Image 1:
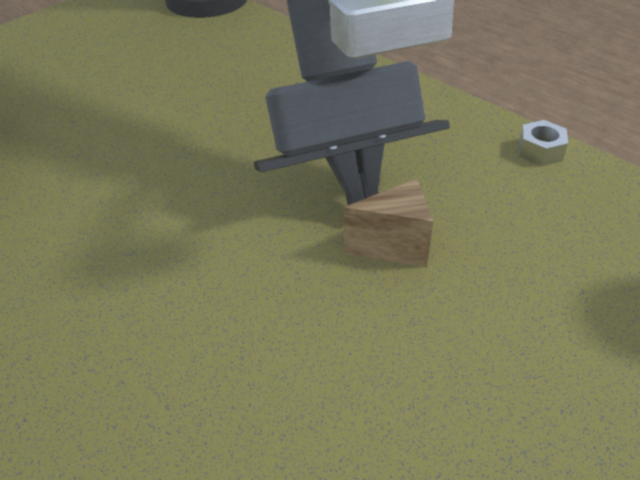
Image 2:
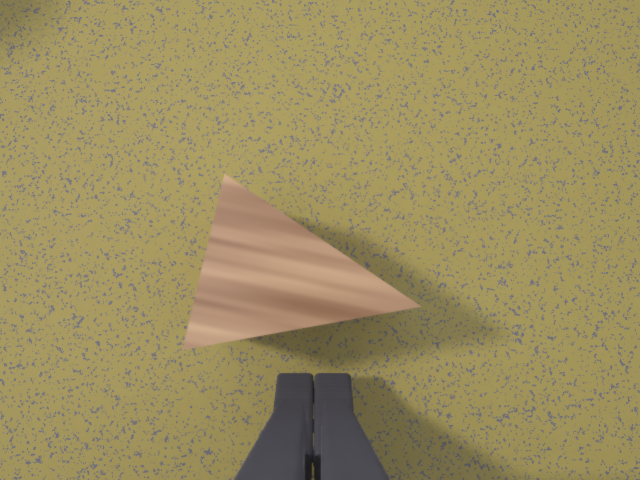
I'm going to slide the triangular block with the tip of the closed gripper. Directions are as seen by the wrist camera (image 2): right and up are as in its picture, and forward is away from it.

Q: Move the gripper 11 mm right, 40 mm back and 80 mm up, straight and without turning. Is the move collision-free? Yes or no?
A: No

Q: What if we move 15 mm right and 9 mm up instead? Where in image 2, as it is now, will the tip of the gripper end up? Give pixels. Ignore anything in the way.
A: (364, 356)

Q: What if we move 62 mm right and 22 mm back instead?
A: (572, 415)

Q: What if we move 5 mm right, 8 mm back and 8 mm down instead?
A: (332, 425)

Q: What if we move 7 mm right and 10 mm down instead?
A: (338, 420)

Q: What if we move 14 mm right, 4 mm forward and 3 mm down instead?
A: (360, 394)
